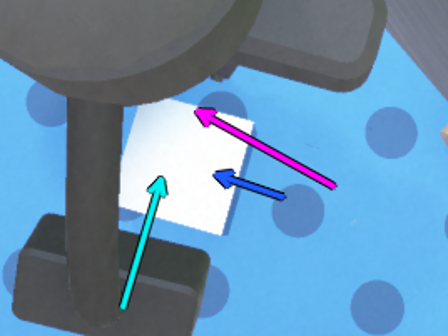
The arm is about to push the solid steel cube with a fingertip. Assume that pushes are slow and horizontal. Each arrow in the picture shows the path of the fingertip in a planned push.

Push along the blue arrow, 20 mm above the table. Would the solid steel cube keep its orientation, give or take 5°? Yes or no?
Yes
